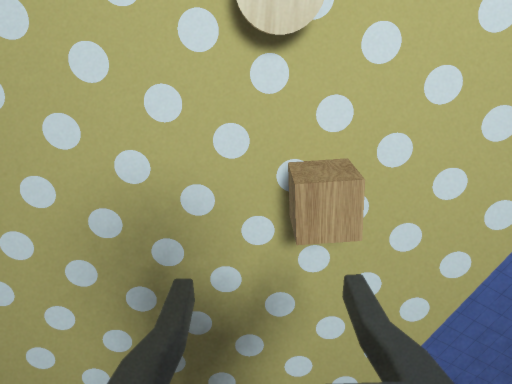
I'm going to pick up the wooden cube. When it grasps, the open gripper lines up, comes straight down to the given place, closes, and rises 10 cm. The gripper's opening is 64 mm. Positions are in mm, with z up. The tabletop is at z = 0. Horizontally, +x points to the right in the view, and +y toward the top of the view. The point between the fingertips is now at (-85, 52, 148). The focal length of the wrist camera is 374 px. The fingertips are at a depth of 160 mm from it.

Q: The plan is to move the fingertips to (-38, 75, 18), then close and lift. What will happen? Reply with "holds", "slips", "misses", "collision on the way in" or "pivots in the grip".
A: misses

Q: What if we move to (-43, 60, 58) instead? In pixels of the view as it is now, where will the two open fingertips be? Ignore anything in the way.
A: (277, 191) and (376, 189)

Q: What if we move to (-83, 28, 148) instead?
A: (202, 334) and (343, 331)
